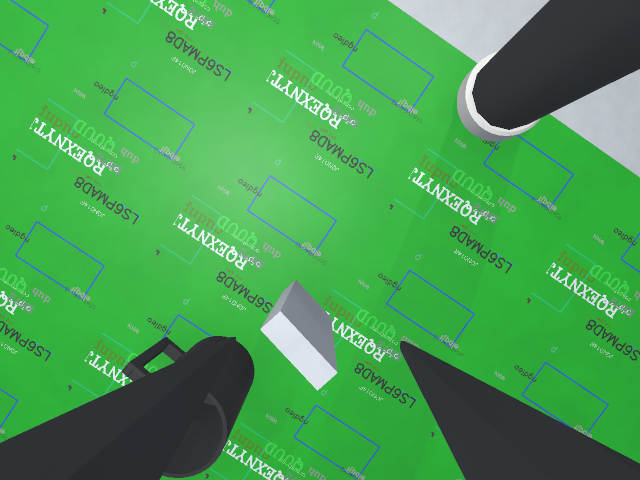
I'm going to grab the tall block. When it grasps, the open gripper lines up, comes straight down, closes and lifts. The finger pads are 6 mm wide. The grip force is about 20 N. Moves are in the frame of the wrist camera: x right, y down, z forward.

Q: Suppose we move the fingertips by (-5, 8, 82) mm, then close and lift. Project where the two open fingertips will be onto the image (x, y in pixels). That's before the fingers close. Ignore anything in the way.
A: (261, 312) and (364, 314)

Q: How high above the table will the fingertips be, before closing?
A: 72 mm

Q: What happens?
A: It's held firmly, and lifts cleanly.
